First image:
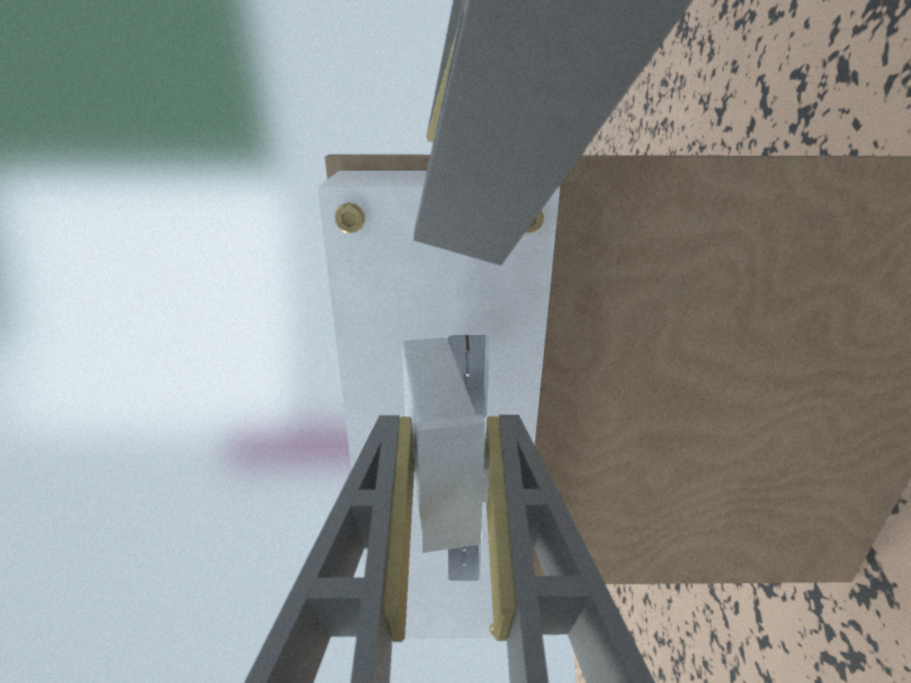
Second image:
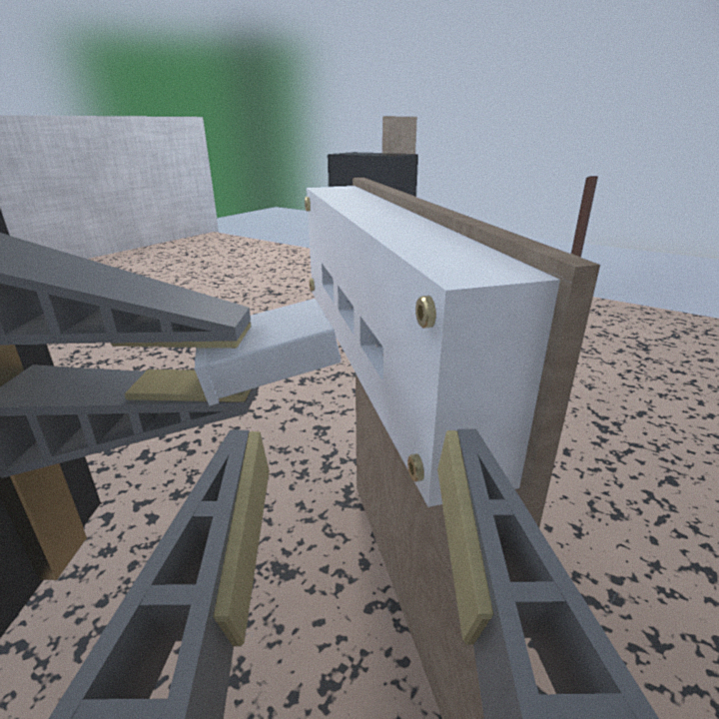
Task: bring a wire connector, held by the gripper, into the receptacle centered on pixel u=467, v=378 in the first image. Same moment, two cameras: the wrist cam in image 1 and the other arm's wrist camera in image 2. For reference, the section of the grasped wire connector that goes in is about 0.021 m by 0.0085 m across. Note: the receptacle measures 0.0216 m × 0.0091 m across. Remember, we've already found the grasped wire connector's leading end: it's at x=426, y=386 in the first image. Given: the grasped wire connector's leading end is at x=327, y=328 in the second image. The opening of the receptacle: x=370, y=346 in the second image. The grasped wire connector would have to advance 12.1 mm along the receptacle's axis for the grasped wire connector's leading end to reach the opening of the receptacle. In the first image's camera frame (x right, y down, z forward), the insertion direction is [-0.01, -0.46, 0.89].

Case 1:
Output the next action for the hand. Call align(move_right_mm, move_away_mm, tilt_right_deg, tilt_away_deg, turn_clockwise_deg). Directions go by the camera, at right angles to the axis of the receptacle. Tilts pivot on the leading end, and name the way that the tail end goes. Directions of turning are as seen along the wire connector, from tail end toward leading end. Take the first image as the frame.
align(8.7, 5.5, -10, 1, 0)
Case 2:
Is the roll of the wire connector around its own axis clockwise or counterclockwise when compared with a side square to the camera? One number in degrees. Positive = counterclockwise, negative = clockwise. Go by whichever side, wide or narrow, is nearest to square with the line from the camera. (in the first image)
-10
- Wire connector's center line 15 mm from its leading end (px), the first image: x=437, y=433
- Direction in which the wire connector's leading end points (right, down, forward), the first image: [-0.18, -0.43, 0.88]
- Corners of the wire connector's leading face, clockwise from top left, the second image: x=314, y=297, x=334, y=329, x=342, y=363, x=322, y=327
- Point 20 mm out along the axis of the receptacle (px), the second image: x=293, y=355
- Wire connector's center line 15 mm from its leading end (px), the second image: x=264, y=346
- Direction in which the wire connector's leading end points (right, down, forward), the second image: [0.95, -0.28, 0.17]
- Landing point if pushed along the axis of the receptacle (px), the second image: x=377, y=323
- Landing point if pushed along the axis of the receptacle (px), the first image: x=428, y=356
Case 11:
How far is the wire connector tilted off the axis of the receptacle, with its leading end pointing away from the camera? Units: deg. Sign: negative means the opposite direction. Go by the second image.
-3
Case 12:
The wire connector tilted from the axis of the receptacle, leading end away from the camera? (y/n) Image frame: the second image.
No
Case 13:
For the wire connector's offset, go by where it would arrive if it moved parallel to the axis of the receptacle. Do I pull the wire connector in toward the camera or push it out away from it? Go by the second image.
Push it out away from the camera, 8.7 mm.
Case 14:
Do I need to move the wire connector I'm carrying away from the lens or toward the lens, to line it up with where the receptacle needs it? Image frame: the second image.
I need to move it away from the lens.
